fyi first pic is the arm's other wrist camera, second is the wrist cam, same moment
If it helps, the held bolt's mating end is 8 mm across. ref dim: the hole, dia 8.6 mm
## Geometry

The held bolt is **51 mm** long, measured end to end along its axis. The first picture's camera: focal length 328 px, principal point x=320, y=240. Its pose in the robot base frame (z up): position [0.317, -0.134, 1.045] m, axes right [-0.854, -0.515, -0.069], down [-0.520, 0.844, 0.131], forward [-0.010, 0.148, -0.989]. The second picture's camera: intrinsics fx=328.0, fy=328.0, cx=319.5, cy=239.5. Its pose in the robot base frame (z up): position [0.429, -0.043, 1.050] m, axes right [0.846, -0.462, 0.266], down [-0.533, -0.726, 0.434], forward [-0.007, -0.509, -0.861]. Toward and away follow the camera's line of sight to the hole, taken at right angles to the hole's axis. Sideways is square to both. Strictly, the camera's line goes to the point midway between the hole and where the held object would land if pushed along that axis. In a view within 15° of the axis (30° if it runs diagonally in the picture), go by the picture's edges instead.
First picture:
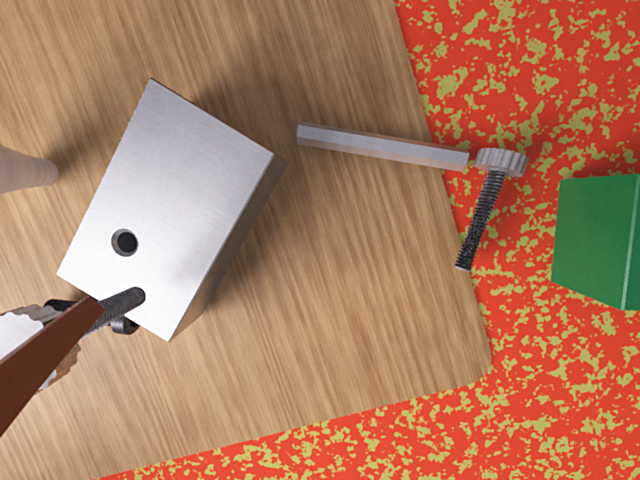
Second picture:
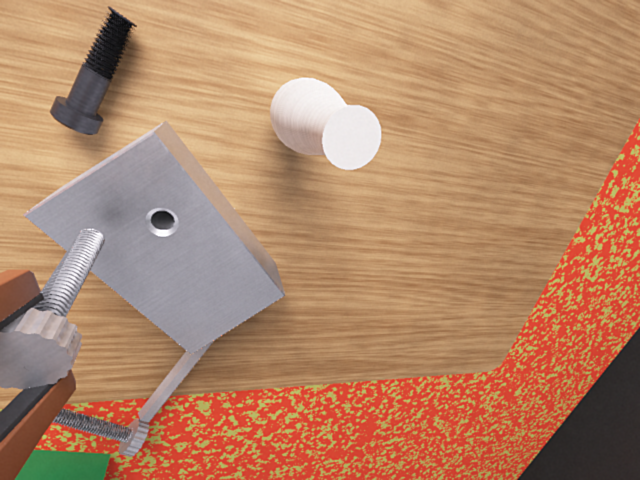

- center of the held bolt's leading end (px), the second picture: x=91, y=238
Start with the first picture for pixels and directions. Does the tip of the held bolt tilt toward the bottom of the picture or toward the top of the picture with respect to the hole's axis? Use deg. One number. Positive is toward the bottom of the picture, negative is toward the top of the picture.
1
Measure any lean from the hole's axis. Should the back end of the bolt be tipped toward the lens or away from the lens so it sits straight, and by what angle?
Away from the lens, 7°
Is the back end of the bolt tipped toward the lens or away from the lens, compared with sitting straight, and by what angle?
Toward the lens, 7°
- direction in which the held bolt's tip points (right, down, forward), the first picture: [-0.04, -0.08, 1.00]
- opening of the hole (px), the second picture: x=162, y=222
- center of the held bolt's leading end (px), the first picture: x=136, y=296
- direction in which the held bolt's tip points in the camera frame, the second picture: [-0.25, -0.54, 0.81]
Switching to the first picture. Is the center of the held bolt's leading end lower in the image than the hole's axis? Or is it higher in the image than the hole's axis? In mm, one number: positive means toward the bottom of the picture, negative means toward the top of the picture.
20.6
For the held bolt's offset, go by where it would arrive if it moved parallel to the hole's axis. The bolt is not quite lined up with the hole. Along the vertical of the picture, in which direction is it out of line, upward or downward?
Downward
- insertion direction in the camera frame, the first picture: [0.07, -0.13, 0.99]
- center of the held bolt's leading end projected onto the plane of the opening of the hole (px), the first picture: x=151, y=288
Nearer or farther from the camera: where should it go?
farther
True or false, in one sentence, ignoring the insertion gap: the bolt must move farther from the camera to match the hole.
True, it must move farther from the camera.
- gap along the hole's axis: 10.0 mm
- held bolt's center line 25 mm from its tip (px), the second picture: x=64, y=285
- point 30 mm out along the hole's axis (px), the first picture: x=59, y=256
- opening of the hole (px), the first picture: x=124, y=242
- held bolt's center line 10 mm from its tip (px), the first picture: x=121, y=303
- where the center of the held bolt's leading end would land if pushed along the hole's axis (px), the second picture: x=100, y=226
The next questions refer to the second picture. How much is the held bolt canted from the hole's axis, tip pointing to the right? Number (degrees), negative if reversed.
-3
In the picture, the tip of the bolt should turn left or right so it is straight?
right
